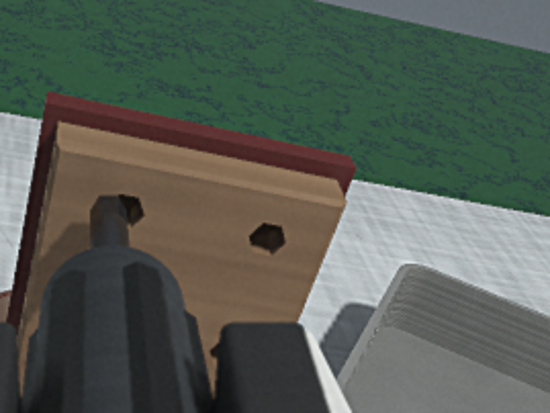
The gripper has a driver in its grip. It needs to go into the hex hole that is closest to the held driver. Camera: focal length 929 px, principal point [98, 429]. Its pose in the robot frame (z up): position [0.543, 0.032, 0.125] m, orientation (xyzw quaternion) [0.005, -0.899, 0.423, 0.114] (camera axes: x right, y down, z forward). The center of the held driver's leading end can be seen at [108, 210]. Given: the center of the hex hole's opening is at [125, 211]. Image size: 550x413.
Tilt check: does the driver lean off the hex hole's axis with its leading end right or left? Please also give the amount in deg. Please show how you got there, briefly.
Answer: Leading end at [108, 210]
50 mm back along its center line: [113, 345]
If it were straight, that would be at [111, 382]
The difference has a component of 3.8 px right
At about 7.84 px/mm, that's 3.8 / 7.84 = 0.5 mm
Its rear end leans asin(0.5 / 50) = 1° that way, so its leading end points left
Answer: left, 1°
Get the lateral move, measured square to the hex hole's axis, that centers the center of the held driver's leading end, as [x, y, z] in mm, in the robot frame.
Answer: [-3.3, 0.3, -1.2]
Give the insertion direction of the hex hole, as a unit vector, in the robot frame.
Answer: [-0.09, -1.00, 0.00]
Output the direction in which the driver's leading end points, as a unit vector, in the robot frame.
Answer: [-0.11, -0.99, -0.11]
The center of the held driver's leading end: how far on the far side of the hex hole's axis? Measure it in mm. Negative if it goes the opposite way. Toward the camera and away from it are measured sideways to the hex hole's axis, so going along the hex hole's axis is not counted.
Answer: -2.0
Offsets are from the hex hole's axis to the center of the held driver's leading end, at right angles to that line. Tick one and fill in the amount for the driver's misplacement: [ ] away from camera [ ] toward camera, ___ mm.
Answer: Toward camera, 2.0 mm
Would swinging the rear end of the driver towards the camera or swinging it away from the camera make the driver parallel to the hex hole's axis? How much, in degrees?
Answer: away, 6°
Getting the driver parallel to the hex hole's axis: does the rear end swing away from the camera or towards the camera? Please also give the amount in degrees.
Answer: away, 6°
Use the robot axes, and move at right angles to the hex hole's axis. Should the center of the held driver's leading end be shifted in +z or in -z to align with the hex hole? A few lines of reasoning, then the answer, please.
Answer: Move right ≈ 3.0 mm, along [-0.96, 0.09, 0.25]
Move away from the camera ≈ 2.0 mm, along [-0.25, 0.02, -0.97]
z: 3.0 × 0.25 + 2.0 × -0.97 = -1.2 mm
Answer: -z
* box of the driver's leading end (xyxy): [91, 194, 125, 225]
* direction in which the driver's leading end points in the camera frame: [0.00, -0.54, 0.84]
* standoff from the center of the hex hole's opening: 3.3 mm
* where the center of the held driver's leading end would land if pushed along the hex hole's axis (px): [108, 201]
